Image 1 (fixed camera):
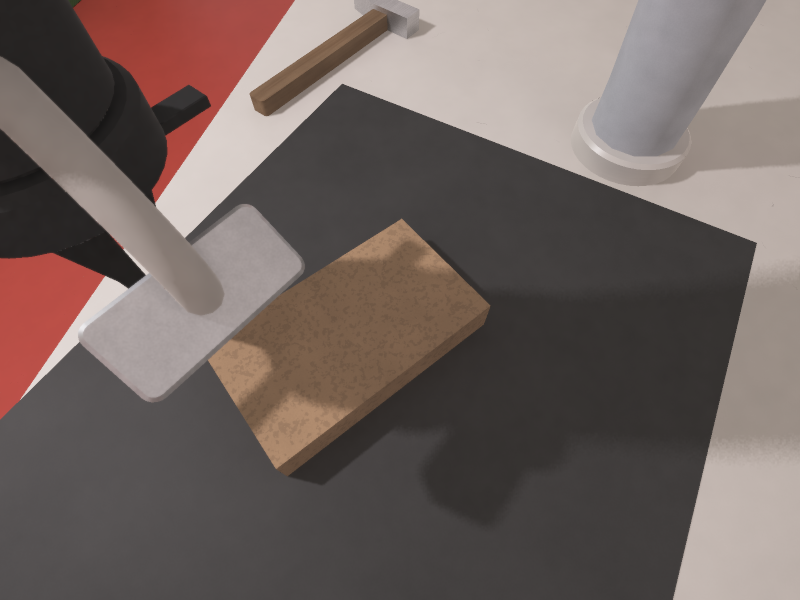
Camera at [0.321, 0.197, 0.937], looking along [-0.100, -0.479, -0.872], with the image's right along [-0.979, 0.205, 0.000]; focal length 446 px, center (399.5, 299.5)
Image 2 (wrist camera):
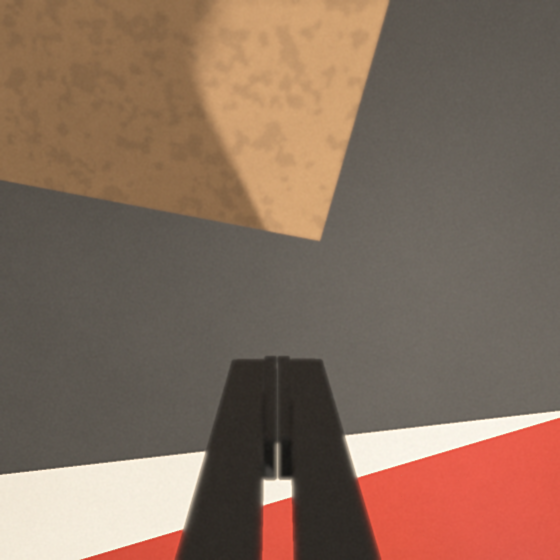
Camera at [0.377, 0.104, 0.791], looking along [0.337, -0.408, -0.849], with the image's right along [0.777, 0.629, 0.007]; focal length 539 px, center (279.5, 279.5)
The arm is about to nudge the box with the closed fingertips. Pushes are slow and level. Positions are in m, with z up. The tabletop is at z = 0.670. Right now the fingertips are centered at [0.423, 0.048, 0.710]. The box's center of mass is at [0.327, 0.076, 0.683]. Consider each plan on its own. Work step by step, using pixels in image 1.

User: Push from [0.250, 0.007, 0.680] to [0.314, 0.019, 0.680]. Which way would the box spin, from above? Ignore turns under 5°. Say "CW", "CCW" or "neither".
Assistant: Center of mass: [350, 334]
Path: [442, 231] to [357, 259]
Looking along the push, its line passes 0.053 m right of the center of mass.
Pushing on the right turns it counterclockwise.
Answer: CCW

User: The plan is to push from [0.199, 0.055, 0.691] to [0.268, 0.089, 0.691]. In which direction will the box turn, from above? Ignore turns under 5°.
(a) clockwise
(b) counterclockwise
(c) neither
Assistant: Center of mass: [350, 334]
Path: [537, 265] to [448, 330]
Looking along the push, its line passes 0.038 m left of the center of mass.
Pushing on the left turns it clockwise.
Answer: a

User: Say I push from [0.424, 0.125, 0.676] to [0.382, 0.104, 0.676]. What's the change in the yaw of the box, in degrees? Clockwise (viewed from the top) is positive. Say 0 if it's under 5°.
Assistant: Center of mass: [350, 334]
Path: [194, 449] to [268, 398]
Looking along the push, its line passes 0.001 m right of the center of mass.
That leaves almost no lever to turn it.
Answer: 0

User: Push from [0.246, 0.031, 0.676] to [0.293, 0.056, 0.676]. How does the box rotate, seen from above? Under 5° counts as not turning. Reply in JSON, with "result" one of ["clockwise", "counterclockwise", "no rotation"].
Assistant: Center of mass: [350, 334]
Path: [455, 260] to [398, 303]
Looking along the push, its line passes 0.001 m right of the center of mass.
That leaves almost no lever to turn it.
Answer: {"result": "no rotation"}

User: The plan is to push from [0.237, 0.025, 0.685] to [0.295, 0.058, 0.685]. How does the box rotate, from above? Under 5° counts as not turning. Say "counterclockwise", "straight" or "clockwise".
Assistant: Center of mass: [350, 334]
Path: [467, 244] to [395, 299]
Looking along the push, its line passes 0.001 m left of the center of mass.
That leaves almost no lever to turn it.
Answer: straight
